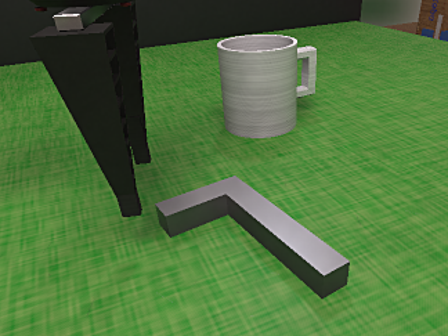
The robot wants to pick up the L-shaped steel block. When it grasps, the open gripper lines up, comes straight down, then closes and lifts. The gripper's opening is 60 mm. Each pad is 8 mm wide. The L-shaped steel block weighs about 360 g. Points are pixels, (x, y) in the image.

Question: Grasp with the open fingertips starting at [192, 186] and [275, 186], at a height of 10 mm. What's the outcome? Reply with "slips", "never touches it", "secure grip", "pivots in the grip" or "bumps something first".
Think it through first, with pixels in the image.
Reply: Way in: clear.
The fingers overlap it by 7 mm from their tips.
They meet a corner or a slope.
That's too steep for friction to hold.
Answer: slips
